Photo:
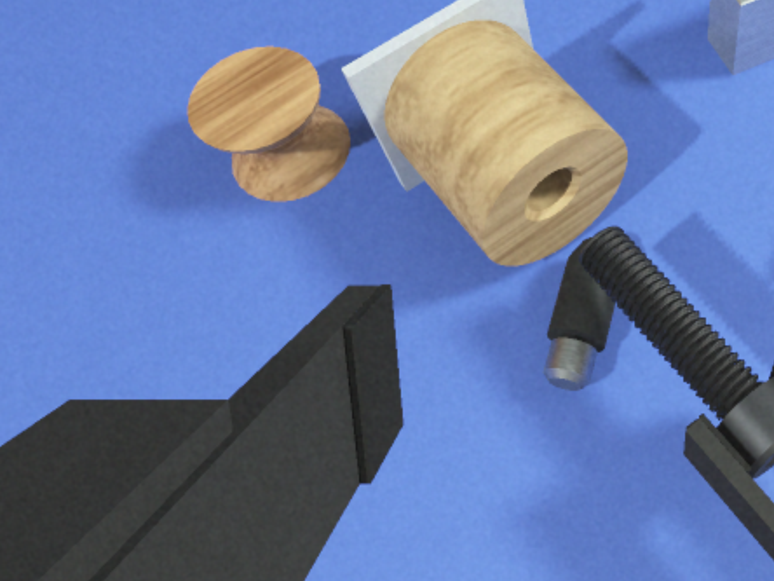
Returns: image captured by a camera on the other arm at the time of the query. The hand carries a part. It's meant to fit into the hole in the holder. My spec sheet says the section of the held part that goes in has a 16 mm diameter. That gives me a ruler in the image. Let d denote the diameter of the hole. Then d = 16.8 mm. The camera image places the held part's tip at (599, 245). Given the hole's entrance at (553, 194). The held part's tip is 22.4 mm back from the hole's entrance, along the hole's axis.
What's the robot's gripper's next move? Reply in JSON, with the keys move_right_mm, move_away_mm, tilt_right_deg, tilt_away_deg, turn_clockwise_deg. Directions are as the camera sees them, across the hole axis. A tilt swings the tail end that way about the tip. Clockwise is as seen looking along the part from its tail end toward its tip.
{"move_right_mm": 0.0, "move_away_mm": -0.1, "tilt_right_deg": 0, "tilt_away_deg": 0, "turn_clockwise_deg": 0}
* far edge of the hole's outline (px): (562, 204)
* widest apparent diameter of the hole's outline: 56 px
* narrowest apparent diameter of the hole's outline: 28 px
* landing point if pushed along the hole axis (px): (553, 194)
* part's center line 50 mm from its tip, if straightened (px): (716, 373)
